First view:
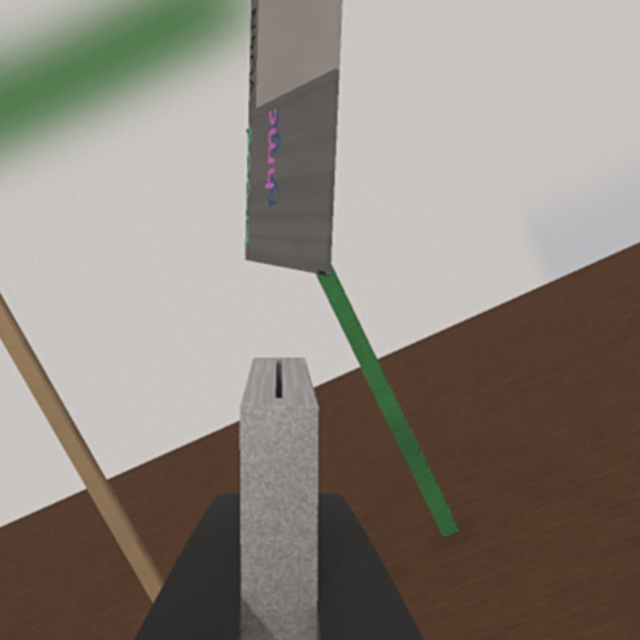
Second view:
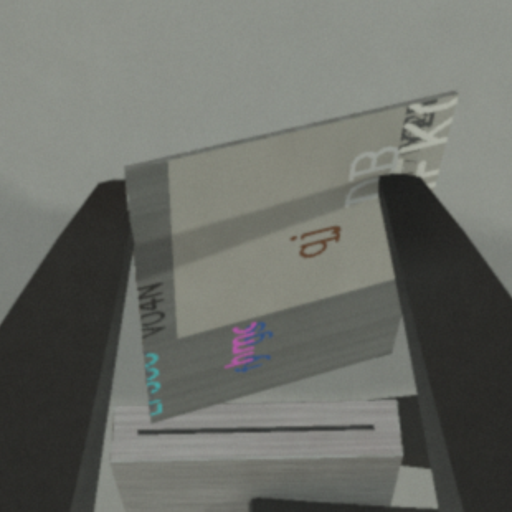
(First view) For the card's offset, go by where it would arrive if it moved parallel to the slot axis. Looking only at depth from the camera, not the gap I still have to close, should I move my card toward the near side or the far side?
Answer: Toward the far side.
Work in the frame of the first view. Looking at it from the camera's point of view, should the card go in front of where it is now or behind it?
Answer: behind
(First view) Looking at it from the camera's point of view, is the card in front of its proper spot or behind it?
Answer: front
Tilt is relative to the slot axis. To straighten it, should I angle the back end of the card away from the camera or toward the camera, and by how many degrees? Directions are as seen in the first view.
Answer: Away from the camera, 2 degrees
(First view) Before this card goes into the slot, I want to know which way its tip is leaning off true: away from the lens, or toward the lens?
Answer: Away from the lens
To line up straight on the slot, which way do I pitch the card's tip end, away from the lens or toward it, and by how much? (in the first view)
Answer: Toward the lens, 2°
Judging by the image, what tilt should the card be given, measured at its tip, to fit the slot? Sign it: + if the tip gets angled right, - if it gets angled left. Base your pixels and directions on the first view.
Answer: 2°
